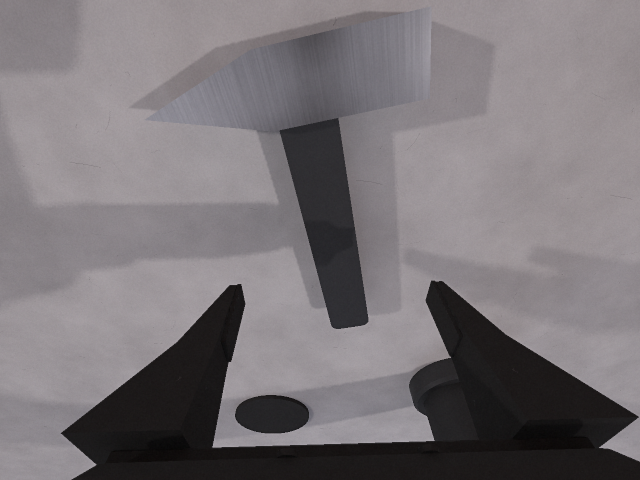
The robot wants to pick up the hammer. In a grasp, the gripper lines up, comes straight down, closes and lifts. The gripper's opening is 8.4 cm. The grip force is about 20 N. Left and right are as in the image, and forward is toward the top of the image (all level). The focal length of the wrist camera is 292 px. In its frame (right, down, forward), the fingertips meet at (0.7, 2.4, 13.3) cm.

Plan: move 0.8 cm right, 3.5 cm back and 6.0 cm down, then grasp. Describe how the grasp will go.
It swings in the fingers, since they grip too far from its center of mass.

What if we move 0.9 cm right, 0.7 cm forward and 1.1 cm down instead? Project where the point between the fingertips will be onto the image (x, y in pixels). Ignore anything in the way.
(354, 264)

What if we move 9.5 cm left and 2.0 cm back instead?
(140, 324)

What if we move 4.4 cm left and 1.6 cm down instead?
(246, 270)

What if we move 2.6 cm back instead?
(334, 329)

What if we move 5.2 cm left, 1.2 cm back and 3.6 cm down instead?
(241, 263)

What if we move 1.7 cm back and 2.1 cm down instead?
(332, 286)

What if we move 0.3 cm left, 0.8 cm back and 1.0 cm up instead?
(330, 319)
